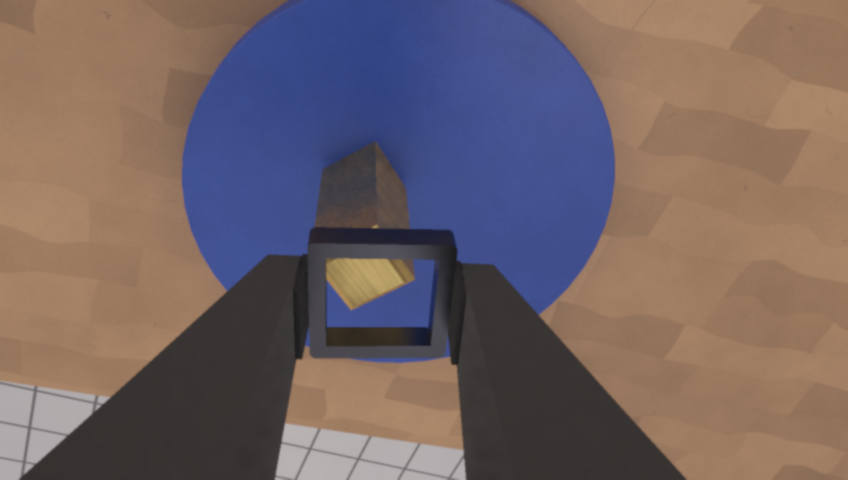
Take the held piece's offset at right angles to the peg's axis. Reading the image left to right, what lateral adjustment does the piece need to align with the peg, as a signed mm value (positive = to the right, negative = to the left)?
-3.8 mm
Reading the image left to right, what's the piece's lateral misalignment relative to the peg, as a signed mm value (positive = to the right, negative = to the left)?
+3.8 mm
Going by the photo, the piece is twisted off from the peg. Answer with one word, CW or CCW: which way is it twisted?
CW
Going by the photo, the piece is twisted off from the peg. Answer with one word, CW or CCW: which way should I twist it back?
CCW
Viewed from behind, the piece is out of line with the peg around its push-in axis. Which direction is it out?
Clockwise
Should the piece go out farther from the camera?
No
